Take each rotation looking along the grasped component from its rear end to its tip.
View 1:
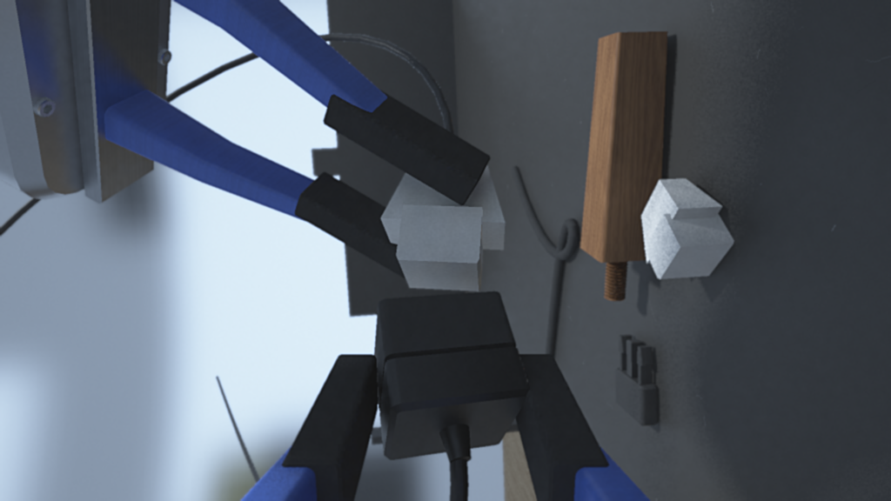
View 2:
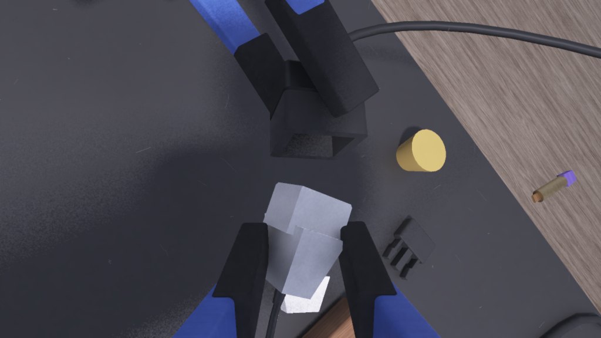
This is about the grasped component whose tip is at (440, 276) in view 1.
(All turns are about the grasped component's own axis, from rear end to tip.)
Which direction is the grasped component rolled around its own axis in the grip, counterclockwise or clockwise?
Clockwise
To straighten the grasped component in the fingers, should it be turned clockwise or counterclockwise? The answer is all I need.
Counterclockwise
